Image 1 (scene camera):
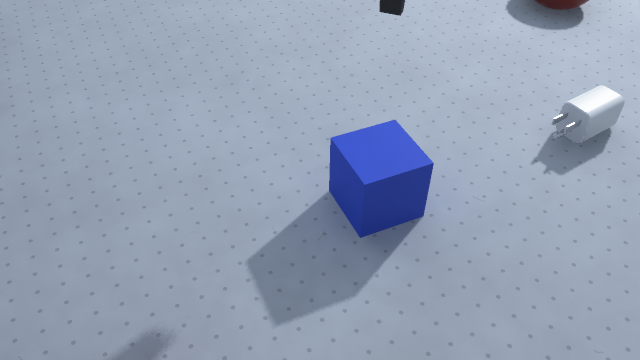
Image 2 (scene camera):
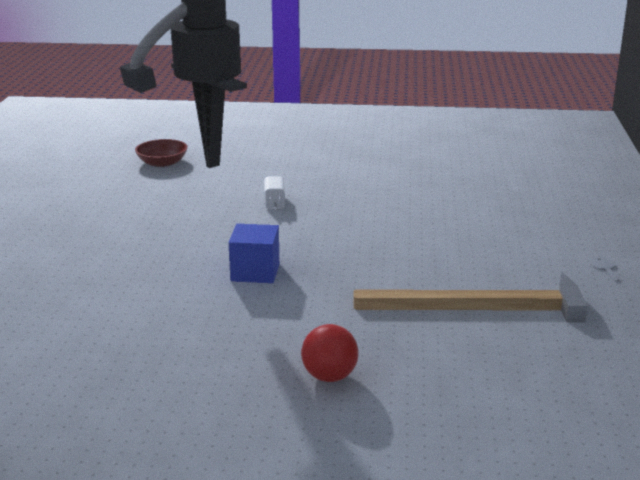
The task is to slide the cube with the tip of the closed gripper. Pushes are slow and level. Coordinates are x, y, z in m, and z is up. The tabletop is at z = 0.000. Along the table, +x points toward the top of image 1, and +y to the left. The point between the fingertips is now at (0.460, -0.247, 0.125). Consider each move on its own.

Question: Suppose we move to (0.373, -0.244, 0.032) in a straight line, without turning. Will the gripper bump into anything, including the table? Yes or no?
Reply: Yes

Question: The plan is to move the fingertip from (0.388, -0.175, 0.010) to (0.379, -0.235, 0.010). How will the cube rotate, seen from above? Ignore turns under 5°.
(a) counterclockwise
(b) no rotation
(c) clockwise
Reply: a

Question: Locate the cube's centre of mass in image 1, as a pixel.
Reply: (377, 177)
